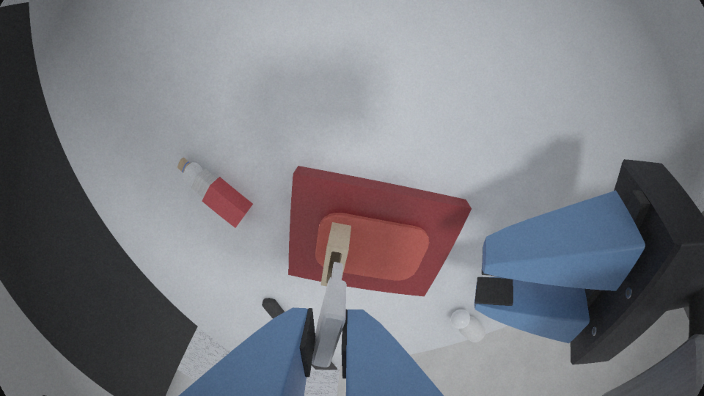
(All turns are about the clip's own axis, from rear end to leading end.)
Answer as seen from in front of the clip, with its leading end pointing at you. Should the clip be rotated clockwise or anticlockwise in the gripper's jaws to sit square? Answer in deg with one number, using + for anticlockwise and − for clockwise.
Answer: -14.1
